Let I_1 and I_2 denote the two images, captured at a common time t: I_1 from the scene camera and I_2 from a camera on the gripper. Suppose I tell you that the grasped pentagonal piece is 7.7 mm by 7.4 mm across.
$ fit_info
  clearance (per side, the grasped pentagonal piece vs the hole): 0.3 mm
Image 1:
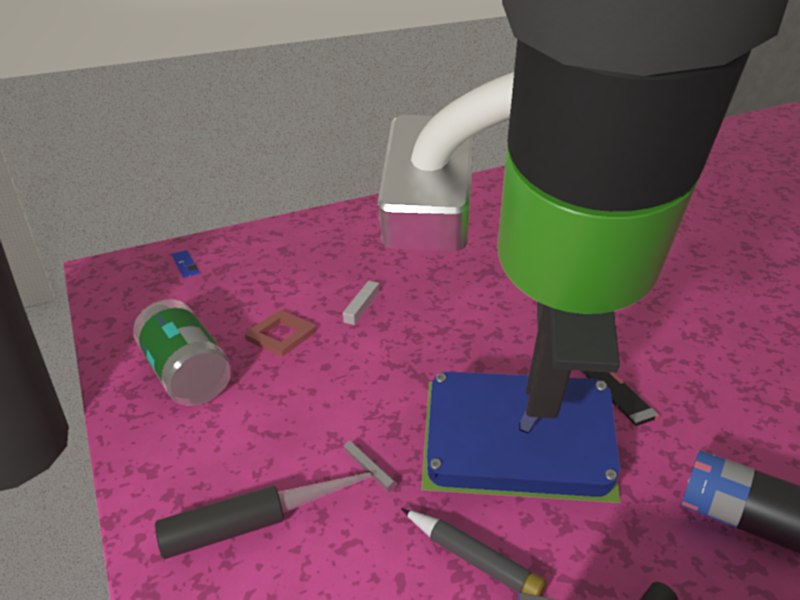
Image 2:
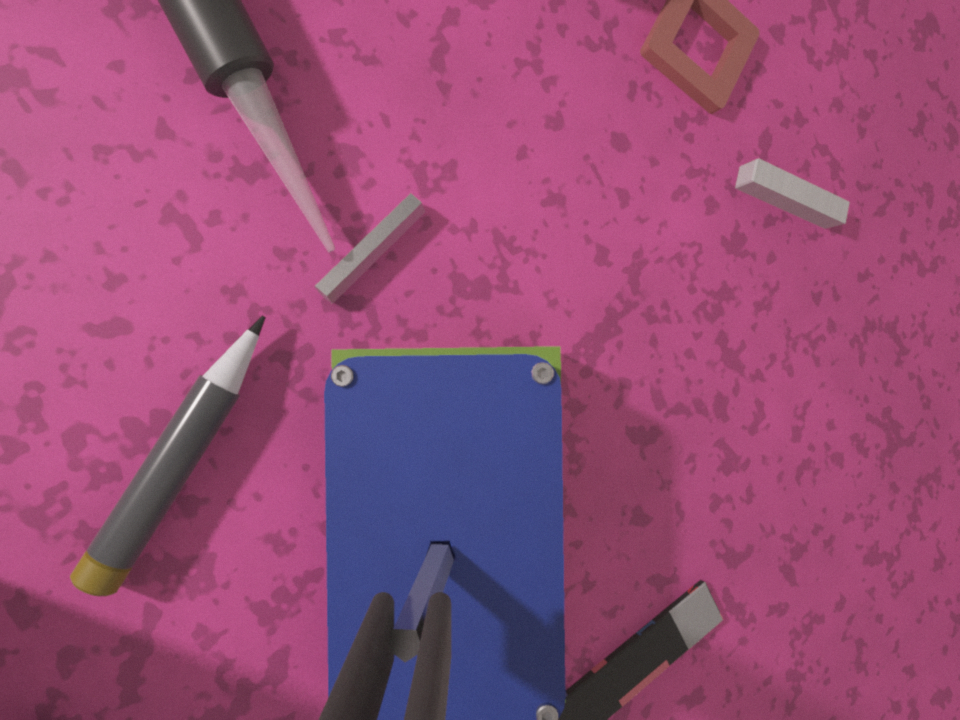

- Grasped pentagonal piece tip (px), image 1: x=526, y=425
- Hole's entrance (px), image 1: x=525, y=426
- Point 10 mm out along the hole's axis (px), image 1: x=527, y=418
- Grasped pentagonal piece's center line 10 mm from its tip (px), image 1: x=529, y=419
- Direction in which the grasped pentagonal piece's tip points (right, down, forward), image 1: [-0.04, 0.52, 0.85]
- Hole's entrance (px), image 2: x=440, y=554
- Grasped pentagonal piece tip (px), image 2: x=440, y=555
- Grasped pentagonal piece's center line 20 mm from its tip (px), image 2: x=426, y=590
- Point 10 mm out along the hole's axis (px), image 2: x=438, y=566
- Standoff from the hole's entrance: 1.5 mm
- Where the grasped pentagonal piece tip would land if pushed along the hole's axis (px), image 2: x=440, y=554
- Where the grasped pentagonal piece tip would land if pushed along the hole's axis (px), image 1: x=525, y=426
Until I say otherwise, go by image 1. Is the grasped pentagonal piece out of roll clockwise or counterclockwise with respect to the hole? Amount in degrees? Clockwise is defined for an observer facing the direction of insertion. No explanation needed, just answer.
1 deg clockwise
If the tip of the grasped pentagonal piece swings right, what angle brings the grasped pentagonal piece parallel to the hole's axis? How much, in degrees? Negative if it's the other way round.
6
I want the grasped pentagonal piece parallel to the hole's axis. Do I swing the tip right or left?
Right
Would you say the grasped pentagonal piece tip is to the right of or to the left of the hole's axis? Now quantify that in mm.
0.0 mm
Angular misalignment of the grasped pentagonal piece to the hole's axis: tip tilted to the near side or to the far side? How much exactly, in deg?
5 deg to the far side
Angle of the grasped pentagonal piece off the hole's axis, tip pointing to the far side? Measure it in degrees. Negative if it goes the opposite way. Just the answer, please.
5
